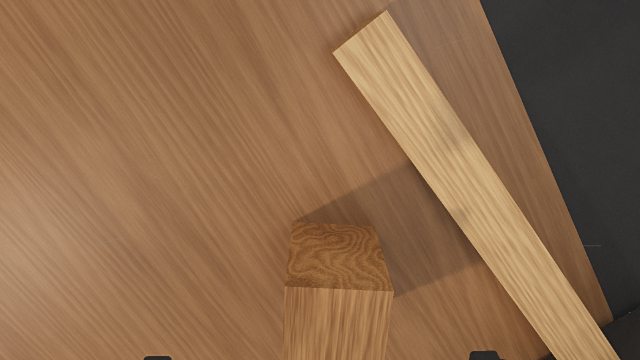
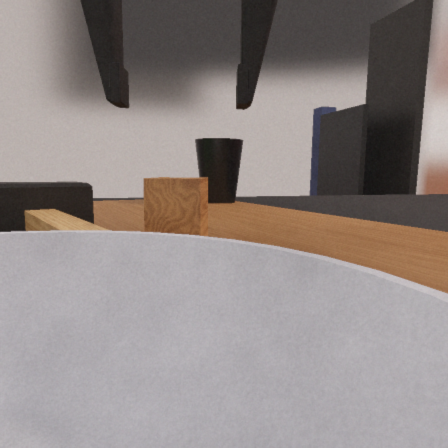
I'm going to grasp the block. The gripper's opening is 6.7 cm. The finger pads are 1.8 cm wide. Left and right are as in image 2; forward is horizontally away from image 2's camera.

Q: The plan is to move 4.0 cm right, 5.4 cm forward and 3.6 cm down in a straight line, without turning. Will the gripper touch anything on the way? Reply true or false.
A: false
